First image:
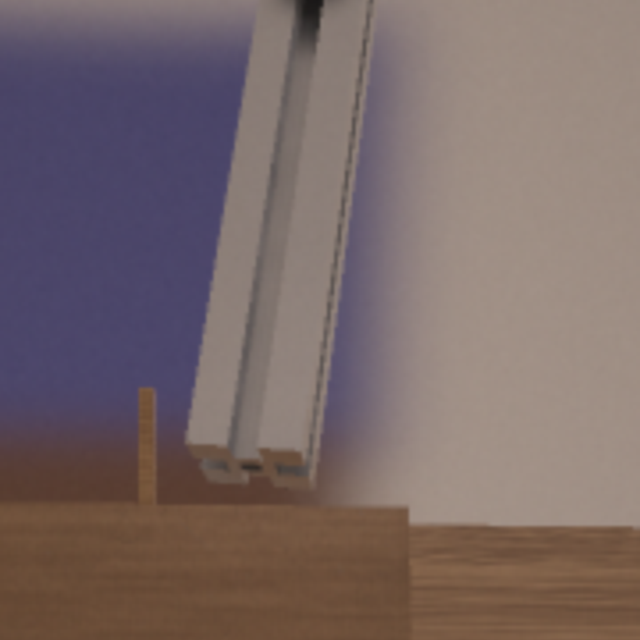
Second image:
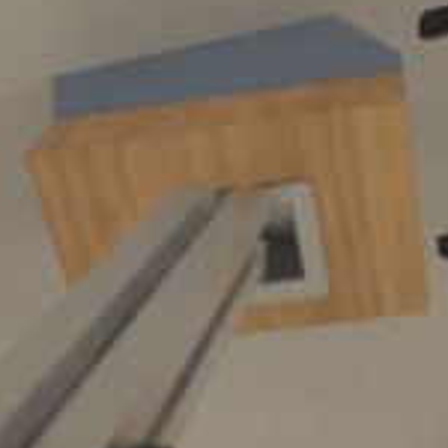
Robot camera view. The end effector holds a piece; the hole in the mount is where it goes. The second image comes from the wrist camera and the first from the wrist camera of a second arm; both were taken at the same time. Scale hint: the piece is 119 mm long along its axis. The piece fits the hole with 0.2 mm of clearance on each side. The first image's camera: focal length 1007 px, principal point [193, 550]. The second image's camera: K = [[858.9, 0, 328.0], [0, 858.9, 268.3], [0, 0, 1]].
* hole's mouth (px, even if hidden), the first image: [170, 545]
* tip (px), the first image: [251, 467]
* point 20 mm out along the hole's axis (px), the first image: [172, 434]
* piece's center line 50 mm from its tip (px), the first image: [288, 220]
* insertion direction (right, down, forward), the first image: [-0.01, 0.98, -0.18]
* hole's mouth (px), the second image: [257, 248]
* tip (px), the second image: [224, 225]
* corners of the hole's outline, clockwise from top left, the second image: [209, 217], [289, 206], [303, 277], [226, 287]
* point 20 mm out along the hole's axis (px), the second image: [248, 287]
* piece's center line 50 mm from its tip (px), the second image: [161, 313]
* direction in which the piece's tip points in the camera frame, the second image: [0.11, -0.36, 0.93]
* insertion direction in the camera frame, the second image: [0.03, -0.48, 0.88]
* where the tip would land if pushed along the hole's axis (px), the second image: [232, 198]
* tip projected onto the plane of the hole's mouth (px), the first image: [252, 550]
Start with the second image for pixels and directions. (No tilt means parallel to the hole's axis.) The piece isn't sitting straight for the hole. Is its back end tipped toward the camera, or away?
Toward
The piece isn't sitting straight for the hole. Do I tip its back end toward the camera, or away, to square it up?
Away
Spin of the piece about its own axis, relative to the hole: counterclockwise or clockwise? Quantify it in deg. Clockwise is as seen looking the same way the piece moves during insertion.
clockwise, 14 degrees
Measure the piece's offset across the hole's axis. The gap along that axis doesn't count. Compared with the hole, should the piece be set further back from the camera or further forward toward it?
Further back
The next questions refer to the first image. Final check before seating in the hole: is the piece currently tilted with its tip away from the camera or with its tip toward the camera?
It is tilted with its tip 4° toward the camera.
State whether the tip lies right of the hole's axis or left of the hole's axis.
right
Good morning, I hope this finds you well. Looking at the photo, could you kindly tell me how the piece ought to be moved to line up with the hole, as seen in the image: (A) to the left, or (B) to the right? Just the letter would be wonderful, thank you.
A
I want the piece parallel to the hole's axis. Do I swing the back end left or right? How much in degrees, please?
left, 8 degrees
